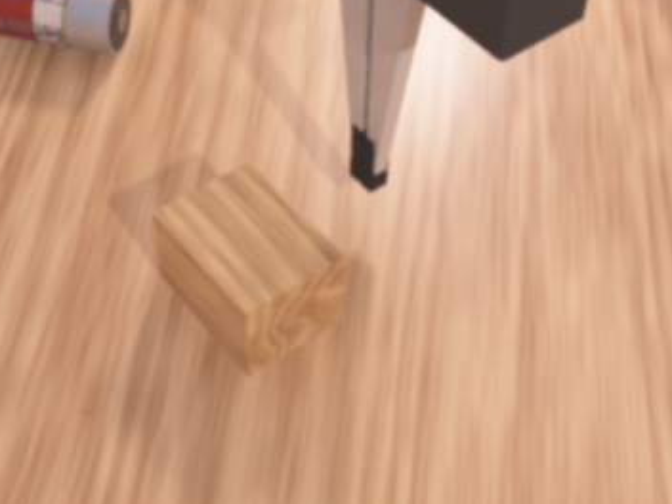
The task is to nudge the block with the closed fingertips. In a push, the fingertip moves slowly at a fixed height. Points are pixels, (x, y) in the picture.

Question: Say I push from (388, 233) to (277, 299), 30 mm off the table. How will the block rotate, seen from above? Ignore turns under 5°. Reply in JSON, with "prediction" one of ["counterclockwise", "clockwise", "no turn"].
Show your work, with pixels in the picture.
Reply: In the picture, it goes mostly left.
The center of mass is at (249, 267). Projected to the push's height, it's at (248, 251).
The push's line passes below the center of mass.
Pushing left, below the center of mass, turns it clockwise.
Answer: {"prediction": "clockwise"}
